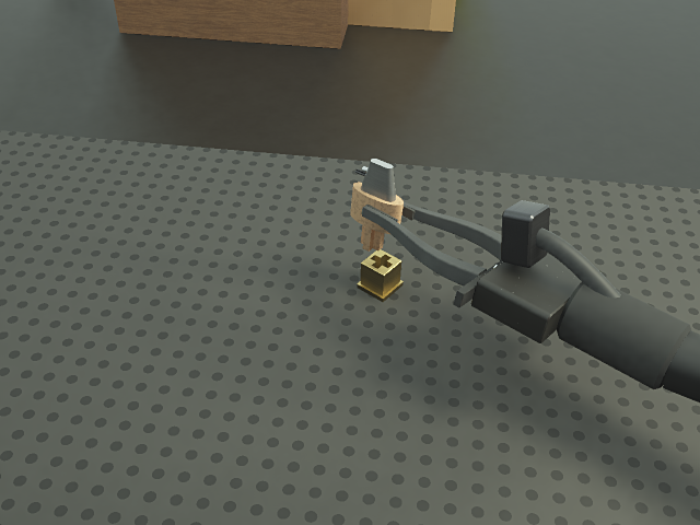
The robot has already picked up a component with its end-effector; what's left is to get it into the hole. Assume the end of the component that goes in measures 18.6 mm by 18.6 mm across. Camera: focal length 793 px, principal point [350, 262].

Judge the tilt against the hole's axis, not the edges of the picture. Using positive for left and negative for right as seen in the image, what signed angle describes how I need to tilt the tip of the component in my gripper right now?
-4°
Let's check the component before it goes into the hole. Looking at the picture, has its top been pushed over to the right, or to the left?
Right
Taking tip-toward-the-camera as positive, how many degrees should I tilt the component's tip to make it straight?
-4 degrees
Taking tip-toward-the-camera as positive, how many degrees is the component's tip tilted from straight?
4 degrees
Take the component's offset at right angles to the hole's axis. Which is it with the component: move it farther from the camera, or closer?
Move it closer to the camera, 5 mm.
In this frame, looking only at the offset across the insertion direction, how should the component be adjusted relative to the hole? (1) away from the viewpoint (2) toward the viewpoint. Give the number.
2
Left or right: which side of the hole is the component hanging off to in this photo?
left
